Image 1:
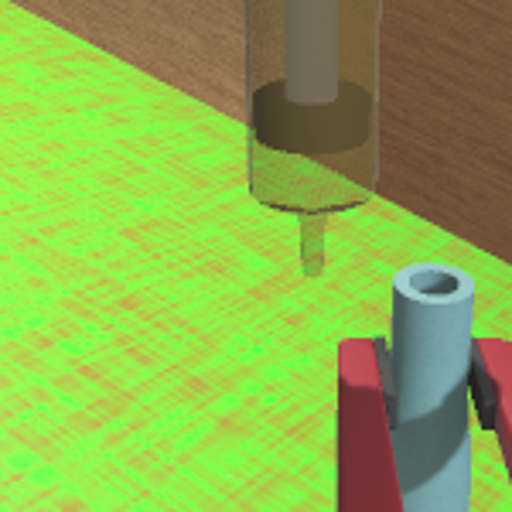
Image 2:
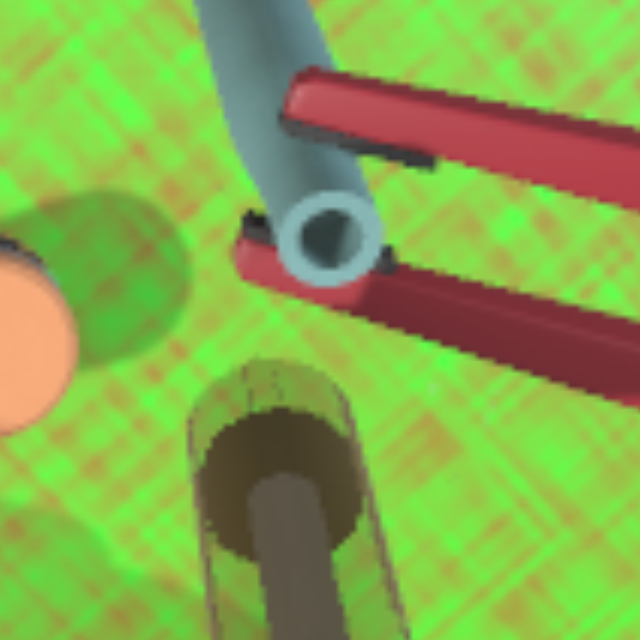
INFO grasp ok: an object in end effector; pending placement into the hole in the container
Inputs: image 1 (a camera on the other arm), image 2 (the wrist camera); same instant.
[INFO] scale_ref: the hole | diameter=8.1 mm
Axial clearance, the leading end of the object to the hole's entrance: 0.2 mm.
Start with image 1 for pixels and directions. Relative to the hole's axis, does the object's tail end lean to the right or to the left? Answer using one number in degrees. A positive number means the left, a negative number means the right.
1
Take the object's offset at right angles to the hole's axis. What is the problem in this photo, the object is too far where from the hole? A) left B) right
A
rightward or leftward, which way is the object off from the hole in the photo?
leftward
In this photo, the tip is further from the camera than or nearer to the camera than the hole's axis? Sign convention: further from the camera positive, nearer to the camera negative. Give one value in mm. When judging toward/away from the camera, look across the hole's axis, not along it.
1
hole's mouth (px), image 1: [434, 282]
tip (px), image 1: [312, 272]
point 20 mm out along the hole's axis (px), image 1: [441, 169]
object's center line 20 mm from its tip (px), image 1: [312, 159]
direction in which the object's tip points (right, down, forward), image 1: [0.02, 0.92, 0.39]
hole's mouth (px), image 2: [330, 239]
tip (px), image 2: [258, 368]
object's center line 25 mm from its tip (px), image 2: [278, 475]
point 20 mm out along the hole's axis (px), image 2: [356, 315]
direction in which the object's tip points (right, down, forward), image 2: [-0.01, -0.50, 0.87]
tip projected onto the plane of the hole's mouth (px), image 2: [258, 367]
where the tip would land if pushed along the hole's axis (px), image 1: [312, 273]
